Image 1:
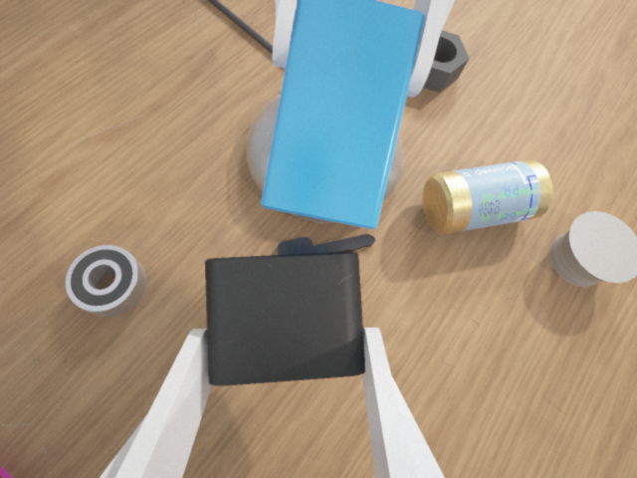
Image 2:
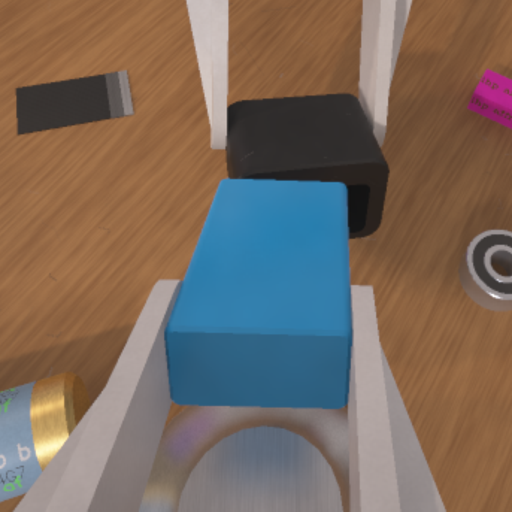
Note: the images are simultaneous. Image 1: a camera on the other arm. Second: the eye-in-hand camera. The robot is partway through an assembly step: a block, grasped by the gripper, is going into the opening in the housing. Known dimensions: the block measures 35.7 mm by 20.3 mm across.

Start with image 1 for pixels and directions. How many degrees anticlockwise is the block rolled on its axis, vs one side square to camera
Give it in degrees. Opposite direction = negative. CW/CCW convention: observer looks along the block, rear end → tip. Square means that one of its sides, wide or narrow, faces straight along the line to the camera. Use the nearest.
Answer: +4.3

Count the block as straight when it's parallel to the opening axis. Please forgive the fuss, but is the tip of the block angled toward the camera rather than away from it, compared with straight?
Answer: No

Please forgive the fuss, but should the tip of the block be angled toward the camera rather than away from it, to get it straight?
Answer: Yes

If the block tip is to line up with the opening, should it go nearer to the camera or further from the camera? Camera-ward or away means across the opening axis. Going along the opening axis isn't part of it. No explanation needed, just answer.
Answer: further

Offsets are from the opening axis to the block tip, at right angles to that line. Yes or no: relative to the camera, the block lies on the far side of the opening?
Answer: No

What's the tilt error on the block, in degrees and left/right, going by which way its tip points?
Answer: 13.9° left

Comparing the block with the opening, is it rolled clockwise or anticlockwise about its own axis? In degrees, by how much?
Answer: 0.0 deg
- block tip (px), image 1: (317, 215)
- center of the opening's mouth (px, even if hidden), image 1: (284, 257)
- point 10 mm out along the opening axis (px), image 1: (282, 228)
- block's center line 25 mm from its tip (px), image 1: (333, 136)
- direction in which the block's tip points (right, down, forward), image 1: [-0.20, 0.97, 0.15]
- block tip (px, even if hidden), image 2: (283, 210)
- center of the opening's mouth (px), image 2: (311, 214)
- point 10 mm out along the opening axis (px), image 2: (318, 237)
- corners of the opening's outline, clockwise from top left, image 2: (253, 195), (371, 183), (364, 231), (254, 244)
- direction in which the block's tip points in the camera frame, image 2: [-0.01, -0.42, 0.91]
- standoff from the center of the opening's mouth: 12 mm
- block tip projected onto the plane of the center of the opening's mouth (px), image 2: (276, 182)
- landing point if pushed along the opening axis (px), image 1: (319, 253)

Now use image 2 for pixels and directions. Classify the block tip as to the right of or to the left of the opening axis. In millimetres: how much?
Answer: 8 mm left
